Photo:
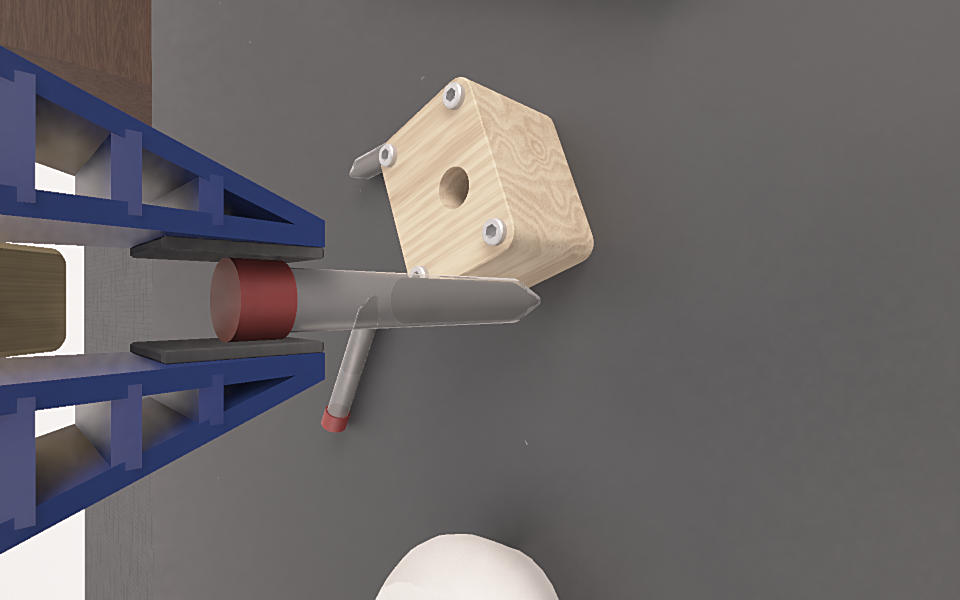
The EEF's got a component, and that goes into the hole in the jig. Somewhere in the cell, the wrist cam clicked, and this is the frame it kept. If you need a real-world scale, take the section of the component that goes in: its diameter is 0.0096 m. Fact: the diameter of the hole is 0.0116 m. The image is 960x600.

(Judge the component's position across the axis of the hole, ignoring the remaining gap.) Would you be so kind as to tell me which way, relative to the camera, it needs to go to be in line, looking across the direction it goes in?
Away from the camera
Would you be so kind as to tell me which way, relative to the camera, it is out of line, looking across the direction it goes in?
Toward the camera
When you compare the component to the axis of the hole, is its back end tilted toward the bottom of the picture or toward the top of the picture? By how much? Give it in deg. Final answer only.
down, 0.3 deg
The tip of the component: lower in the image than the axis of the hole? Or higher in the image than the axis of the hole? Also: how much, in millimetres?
lower, 25 mm
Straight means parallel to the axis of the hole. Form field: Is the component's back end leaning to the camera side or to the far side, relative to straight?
The back end leans 2.6° to the far side.
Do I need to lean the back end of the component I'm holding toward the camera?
Yes.
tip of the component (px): [536, 300]
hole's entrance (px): [453, 187]
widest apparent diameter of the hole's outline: 43 px
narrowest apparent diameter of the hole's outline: 30 px
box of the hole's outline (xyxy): [438, 166, 469, 209]
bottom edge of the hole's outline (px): [450, 209]
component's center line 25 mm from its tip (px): [456, 300]
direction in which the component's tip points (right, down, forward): [0.70, 0.00, 0.71]
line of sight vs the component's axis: 38.3 deg
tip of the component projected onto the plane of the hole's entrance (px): [543, 300]
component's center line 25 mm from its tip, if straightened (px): [460, 300]
